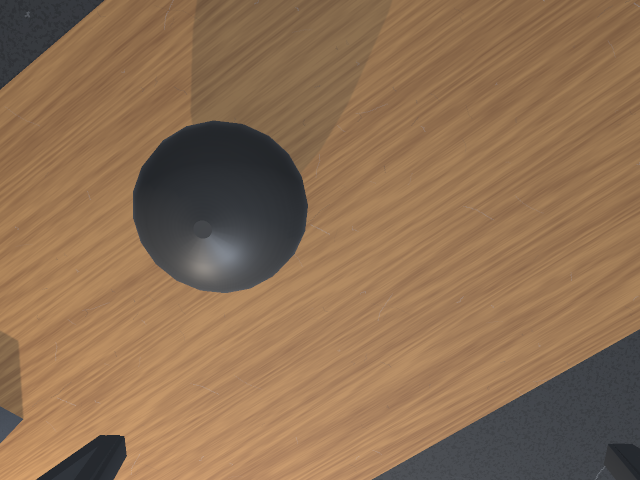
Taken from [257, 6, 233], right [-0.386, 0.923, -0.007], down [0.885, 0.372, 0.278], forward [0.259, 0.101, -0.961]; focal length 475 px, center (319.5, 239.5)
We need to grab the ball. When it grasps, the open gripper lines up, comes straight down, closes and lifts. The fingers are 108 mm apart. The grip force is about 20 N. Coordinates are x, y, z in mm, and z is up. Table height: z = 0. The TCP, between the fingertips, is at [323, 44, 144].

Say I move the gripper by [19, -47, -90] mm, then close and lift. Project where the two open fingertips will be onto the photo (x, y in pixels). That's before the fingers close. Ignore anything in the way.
[88, 291] and [353, 295]

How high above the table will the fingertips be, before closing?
54 mm

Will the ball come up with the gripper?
No

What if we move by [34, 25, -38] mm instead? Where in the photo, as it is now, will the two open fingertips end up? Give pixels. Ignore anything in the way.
[217, 472] and [549, 477]

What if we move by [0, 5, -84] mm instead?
[222, 303] and [495, 307]

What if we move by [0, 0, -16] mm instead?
[150, 403] and [570, 410]
